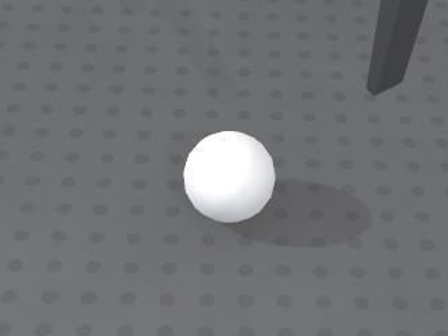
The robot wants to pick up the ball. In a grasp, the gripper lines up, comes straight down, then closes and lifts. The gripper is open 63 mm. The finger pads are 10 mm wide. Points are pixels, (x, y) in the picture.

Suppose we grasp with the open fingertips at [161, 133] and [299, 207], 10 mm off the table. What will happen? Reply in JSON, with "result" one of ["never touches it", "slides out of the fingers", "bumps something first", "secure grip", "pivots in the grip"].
{"result": "secure grip"}
